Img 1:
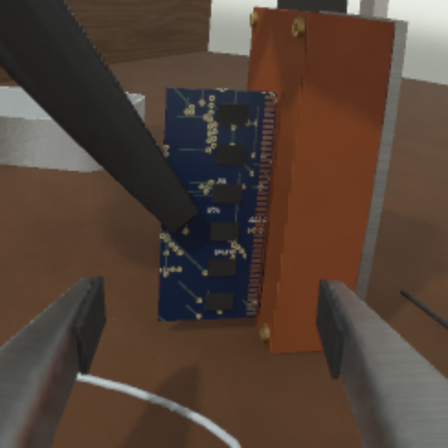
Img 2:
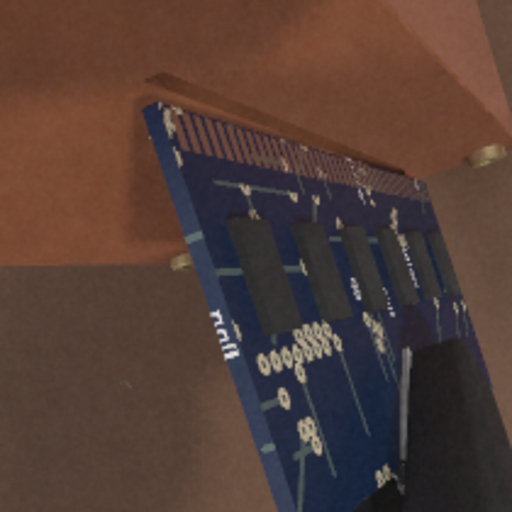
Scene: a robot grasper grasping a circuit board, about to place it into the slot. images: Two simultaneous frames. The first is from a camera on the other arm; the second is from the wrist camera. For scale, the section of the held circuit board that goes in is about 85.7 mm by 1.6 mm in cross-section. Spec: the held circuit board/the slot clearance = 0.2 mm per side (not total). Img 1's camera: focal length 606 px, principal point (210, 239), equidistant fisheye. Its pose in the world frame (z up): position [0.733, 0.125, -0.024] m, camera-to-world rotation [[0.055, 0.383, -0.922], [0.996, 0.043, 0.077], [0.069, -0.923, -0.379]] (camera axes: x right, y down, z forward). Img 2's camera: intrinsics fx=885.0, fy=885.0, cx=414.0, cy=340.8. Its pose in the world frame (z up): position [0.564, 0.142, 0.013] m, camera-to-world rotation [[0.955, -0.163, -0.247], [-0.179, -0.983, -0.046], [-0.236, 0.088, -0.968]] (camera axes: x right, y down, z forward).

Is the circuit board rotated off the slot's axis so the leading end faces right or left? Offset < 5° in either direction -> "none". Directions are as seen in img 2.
none

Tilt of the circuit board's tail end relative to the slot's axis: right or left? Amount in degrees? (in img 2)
Right, 2°

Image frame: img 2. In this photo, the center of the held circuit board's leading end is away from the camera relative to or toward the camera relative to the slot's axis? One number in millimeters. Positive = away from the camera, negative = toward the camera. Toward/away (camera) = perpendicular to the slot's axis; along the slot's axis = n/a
0.0

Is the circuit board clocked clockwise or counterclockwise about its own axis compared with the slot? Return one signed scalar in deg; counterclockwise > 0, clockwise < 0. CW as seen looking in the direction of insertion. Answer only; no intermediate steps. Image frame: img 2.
+1

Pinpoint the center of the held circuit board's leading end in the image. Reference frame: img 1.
(266, 210)

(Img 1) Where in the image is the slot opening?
(270, 210)

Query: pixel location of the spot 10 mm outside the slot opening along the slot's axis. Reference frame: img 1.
(243, 210)

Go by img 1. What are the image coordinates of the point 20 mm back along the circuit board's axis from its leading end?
(211, 211)

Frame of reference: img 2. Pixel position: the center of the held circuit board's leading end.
(334, 157)

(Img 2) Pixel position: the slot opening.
(330, 145)

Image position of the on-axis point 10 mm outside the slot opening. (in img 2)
(353, 220)

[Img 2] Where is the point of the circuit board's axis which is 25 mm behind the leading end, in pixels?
(397, 345)

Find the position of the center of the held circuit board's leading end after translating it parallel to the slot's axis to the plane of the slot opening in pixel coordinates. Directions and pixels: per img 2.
(330, 145)

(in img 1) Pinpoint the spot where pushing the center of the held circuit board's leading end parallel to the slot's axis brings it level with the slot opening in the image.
(270, 210)
